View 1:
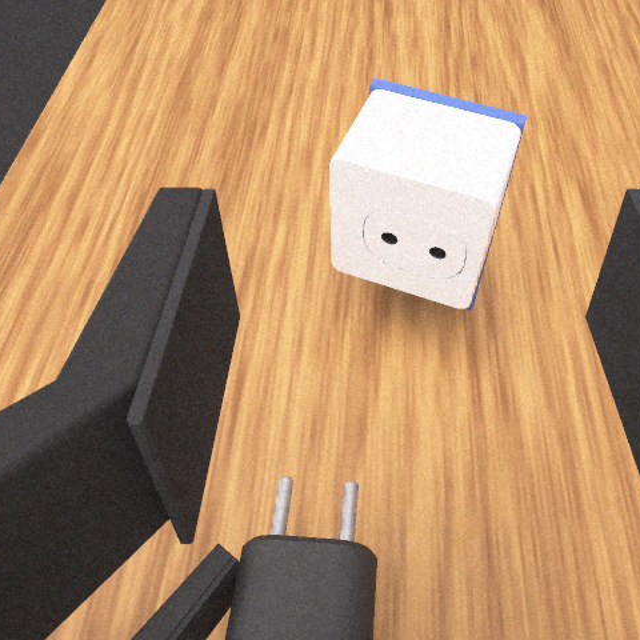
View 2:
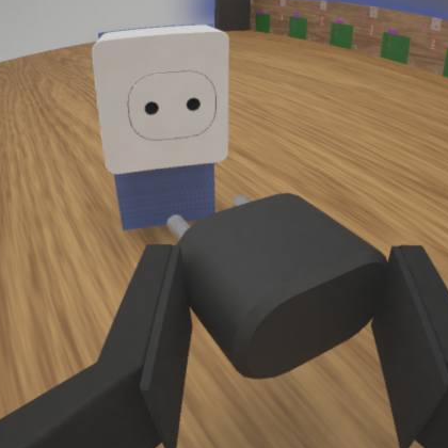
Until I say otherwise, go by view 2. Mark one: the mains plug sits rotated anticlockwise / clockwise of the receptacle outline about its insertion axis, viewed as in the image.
anticlockwise

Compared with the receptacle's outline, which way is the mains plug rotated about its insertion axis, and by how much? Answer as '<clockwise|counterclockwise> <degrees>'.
counterclockwise 2

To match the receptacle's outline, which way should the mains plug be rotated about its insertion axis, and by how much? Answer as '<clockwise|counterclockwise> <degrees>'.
clockwise 2

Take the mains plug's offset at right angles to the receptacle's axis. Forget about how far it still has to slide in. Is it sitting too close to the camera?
No

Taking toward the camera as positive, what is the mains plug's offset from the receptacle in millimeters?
-4.3 mm

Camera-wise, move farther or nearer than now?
Nearer

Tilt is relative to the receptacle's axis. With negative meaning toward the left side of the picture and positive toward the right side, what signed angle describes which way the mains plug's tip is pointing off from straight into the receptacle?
-16°
